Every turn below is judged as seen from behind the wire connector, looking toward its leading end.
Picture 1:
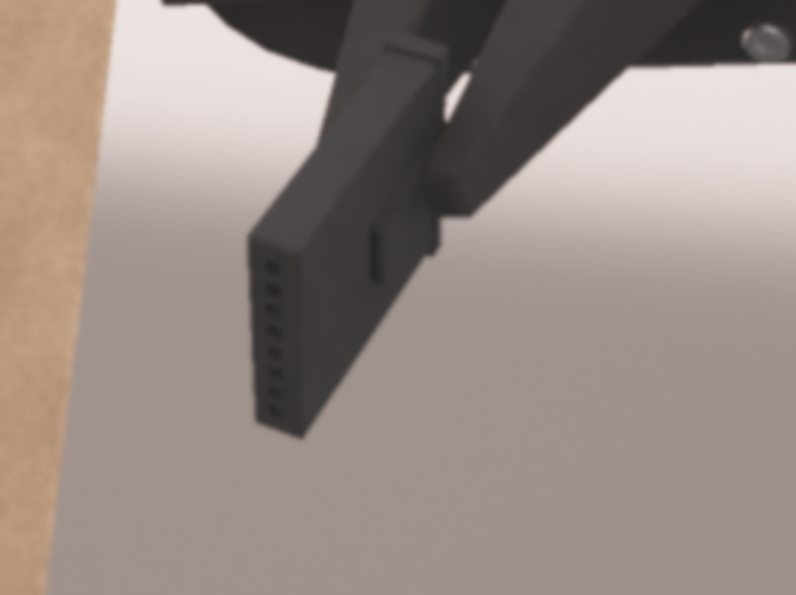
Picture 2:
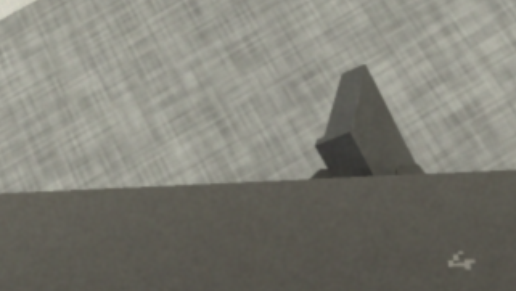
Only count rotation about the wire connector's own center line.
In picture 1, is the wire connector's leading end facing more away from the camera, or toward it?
toward
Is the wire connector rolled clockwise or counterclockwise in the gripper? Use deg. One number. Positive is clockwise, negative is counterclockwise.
-21
